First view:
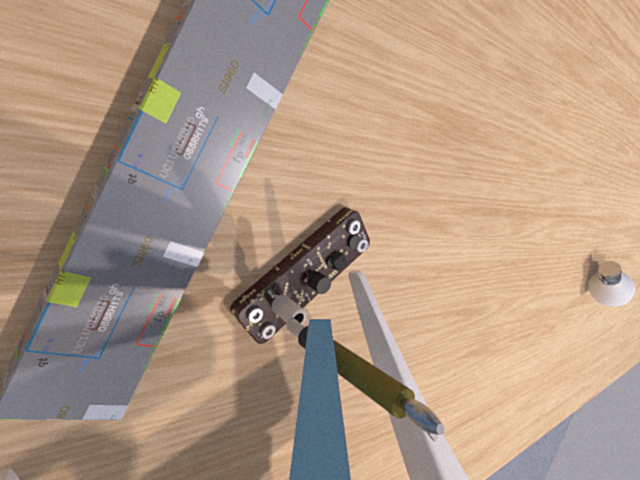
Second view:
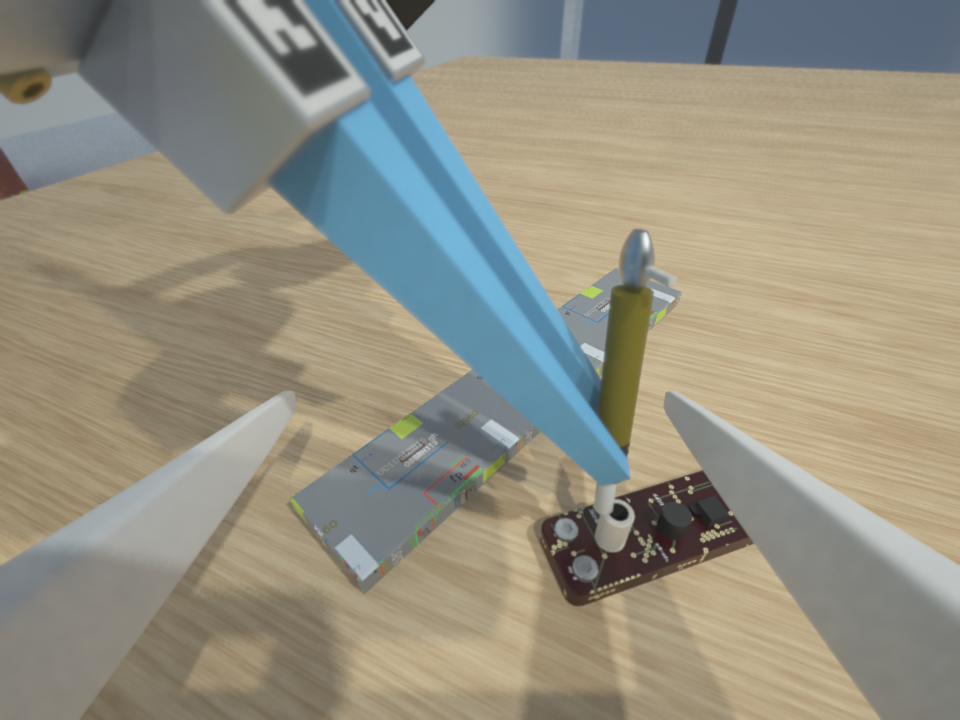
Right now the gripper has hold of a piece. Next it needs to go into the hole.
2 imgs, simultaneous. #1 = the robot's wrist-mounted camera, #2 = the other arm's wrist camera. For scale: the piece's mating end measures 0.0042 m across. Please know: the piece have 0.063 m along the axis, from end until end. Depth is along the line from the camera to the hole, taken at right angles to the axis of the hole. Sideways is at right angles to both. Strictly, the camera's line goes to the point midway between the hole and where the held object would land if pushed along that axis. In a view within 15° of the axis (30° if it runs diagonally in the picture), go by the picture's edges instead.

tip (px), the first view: [291, 324]
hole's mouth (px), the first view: [298, 319]
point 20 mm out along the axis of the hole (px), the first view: [334, 350]
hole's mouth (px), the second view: [618, 512]
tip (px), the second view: [603, 507]
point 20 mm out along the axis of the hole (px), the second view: [636, 457]
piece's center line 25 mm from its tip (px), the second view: [614, 419]
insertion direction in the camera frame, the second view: [0.02, 0.76, 0.65]
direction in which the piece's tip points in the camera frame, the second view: [0.03, 0.88, 0.48]
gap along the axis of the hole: 1 mm
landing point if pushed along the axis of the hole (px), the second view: [602, 510]
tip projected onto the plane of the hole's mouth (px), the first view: [289, 323]
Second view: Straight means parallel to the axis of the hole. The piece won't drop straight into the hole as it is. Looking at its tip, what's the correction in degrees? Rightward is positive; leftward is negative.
-6°
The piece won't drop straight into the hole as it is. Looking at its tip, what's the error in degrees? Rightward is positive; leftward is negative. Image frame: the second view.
+6°
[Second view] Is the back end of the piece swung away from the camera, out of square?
Yes
